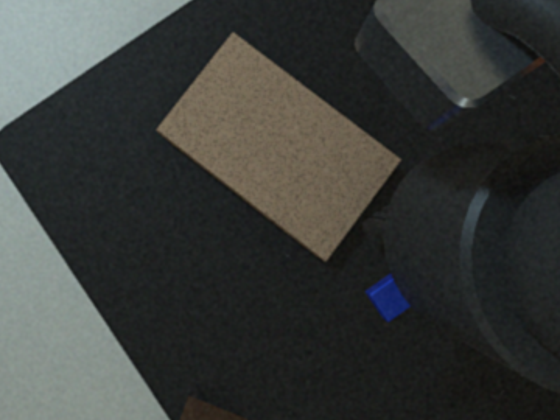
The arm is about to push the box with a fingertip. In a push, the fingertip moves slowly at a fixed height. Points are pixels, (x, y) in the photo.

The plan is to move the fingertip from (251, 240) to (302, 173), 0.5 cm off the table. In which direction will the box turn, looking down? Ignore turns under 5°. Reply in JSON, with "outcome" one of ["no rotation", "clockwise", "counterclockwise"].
{"outcome": "counterclockwise"}
